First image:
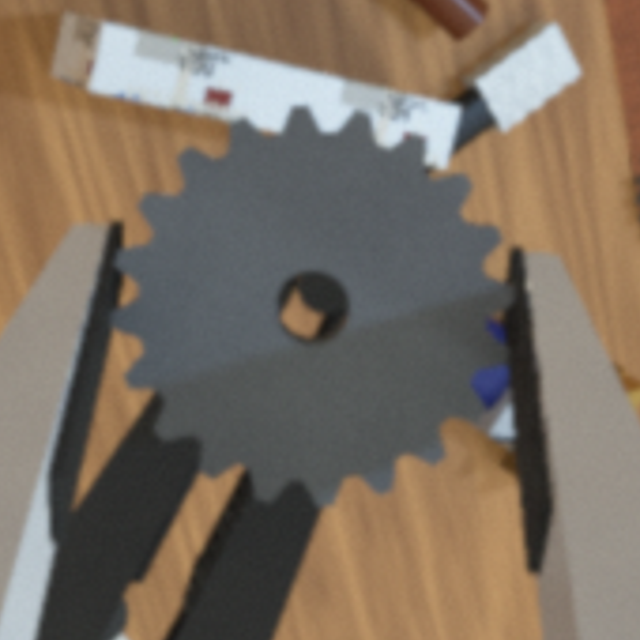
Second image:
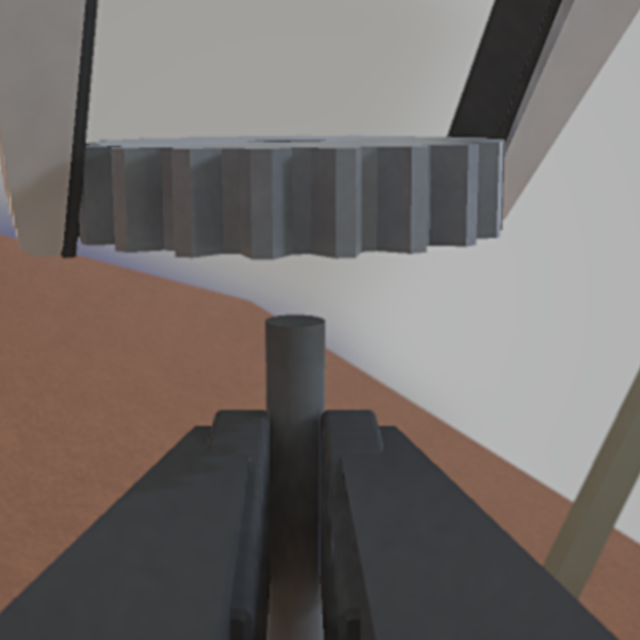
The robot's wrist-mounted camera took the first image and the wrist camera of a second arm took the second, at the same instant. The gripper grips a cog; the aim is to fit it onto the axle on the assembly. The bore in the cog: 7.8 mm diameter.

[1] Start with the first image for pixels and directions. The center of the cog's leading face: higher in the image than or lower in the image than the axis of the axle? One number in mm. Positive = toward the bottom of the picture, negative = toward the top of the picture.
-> 0.8
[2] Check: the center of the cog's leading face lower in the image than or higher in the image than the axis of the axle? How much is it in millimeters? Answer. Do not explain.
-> 0.8 mm lower
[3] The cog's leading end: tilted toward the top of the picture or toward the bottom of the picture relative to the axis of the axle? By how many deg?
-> 0°
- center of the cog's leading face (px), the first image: [313, 301]
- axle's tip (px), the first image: [324, 288]
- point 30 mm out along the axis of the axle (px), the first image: [326, 310]
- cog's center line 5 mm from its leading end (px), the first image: [312, 305]
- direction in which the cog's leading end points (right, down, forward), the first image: [-0.01, -0.09, 1.00]
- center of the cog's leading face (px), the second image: [287, 228]
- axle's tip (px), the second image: [295, 320]
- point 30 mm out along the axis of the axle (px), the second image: [295, 18]
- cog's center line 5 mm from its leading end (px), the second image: [286, 178]
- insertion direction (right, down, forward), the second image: [0.00, 0.98, 0.18]
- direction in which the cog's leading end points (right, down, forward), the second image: [0.01, 0.98, 0.18]
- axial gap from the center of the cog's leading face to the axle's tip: 9.6 mm
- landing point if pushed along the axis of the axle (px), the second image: [287, 323]
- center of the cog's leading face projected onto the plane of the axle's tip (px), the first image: [313, 295]
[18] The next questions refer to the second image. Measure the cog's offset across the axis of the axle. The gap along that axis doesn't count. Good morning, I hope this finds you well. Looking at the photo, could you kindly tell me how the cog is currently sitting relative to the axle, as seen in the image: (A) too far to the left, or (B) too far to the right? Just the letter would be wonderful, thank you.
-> A
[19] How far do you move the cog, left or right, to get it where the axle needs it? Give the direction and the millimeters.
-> 0.8 mm right
